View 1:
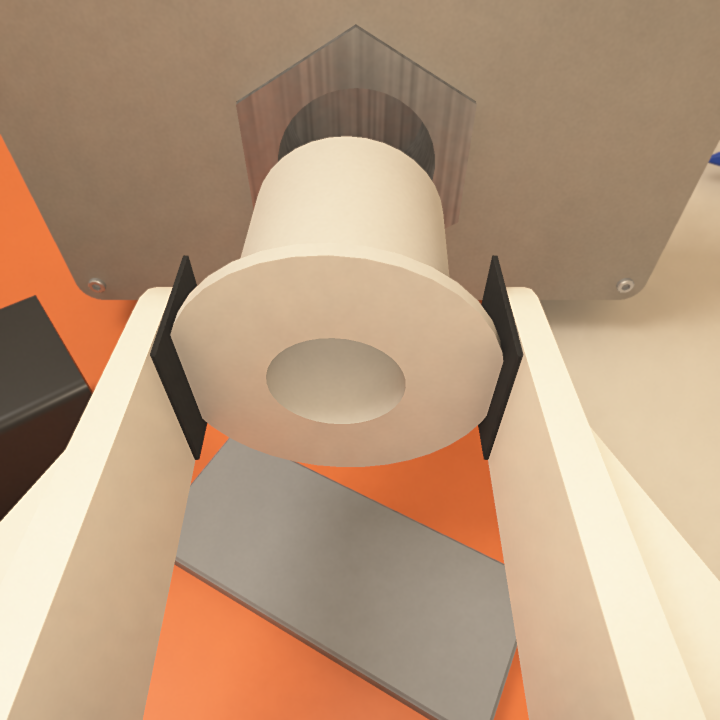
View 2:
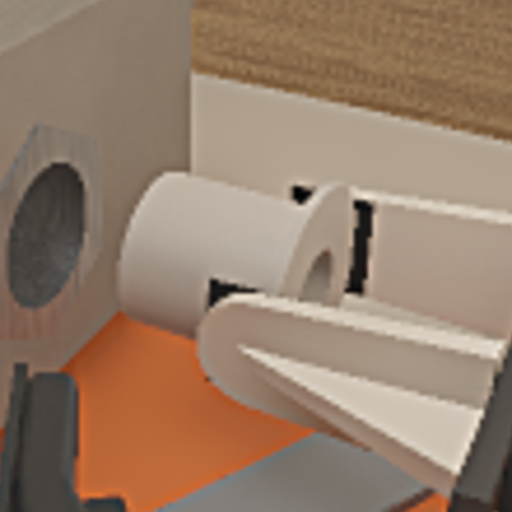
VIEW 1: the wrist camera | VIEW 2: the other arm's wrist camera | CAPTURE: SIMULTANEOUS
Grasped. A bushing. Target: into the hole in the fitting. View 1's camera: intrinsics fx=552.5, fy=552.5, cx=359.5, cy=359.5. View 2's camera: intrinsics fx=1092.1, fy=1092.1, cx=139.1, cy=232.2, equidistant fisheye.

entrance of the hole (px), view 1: (356, 168)
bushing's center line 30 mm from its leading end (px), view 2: (295, 288)
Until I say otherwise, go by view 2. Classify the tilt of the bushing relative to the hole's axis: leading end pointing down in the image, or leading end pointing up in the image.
up
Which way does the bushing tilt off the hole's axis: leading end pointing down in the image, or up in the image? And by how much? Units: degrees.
up, 2 deg
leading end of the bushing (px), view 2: (158, 247)
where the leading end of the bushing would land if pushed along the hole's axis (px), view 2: (44, 218)
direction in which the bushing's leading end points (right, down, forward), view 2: [-0.86, -0.26, 0.44]
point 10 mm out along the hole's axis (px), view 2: (88, 246)
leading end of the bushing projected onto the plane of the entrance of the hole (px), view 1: (351, 145)
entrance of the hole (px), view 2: (48, 236)
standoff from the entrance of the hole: 27.0 mm
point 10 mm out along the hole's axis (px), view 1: (356, 195)
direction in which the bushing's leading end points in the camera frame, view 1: [0.04, -0.76, 0.65]
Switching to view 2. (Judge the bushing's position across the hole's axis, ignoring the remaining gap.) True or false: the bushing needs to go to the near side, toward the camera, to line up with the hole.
False
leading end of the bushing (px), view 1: (349, 225)
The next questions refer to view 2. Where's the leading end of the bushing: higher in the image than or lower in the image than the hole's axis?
higher
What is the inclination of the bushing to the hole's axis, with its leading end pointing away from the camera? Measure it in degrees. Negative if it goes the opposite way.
+1
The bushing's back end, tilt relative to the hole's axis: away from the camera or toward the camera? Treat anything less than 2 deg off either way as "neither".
neither
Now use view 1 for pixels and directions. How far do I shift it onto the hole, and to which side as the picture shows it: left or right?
1.2 mm to the right
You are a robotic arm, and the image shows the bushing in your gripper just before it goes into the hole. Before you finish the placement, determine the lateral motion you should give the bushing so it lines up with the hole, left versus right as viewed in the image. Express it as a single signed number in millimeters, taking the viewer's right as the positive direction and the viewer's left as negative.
+1.2 mm
